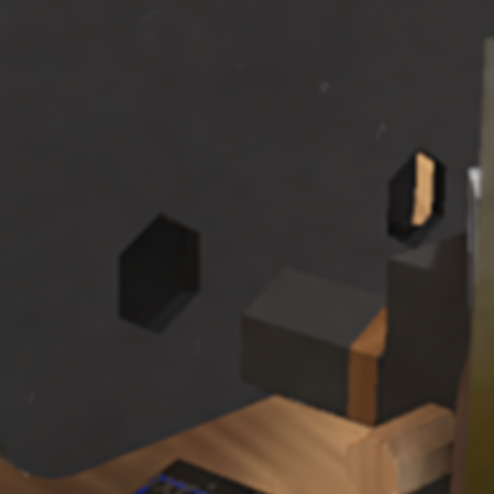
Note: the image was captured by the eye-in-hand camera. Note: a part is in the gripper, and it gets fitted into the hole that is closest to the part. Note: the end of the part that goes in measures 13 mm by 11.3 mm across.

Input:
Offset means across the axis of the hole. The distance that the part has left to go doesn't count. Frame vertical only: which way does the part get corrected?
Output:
Toward the top
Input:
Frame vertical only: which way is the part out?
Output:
Toward the bottom
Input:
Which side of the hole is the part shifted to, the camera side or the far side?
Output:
The camera side, 4.4 mm.
